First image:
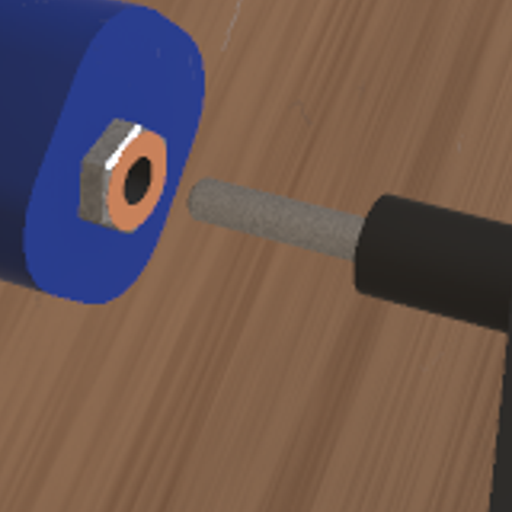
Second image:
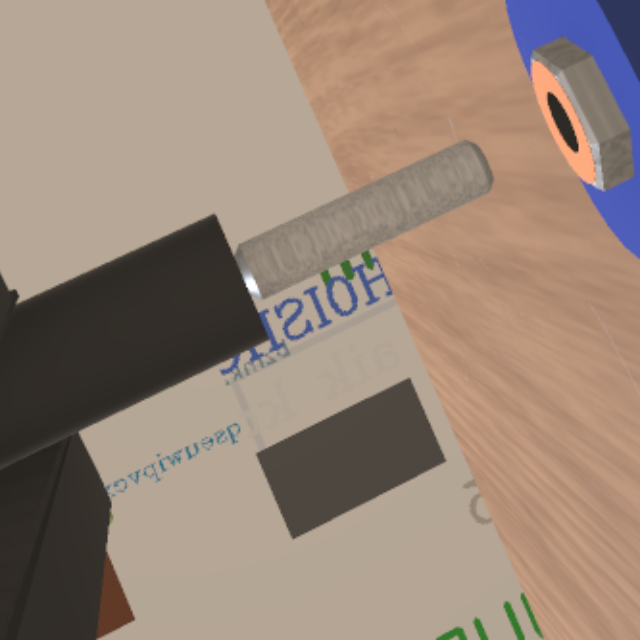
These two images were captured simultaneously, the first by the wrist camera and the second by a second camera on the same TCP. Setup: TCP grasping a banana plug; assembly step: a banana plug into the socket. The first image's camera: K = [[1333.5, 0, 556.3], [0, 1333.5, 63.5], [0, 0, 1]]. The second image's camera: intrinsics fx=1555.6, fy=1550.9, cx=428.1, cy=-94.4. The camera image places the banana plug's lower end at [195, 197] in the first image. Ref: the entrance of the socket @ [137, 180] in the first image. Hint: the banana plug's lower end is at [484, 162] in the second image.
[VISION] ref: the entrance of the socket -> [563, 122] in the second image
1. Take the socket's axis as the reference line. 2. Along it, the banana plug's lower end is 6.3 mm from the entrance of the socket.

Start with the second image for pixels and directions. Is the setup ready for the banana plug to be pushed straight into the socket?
Yes. It's lined up and straight, so slide it straight in.
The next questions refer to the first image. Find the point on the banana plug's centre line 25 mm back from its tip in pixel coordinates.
[449, 263]
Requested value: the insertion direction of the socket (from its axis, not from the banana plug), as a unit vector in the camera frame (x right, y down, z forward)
[-0.95, -0.20, 0.25]
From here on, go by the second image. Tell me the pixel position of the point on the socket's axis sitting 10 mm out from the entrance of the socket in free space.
[434, 182]
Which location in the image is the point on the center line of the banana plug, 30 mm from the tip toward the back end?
[70, 356]
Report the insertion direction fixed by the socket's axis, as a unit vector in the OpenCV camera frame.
[0.90, -0.39, 0.20]
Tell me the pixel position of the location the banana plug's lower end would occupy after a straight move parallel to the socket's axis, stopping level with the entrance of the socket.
[564, 124]
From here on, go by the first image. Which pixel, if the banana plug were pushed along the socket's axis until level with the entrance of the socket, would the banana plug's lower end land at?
[136, 181]
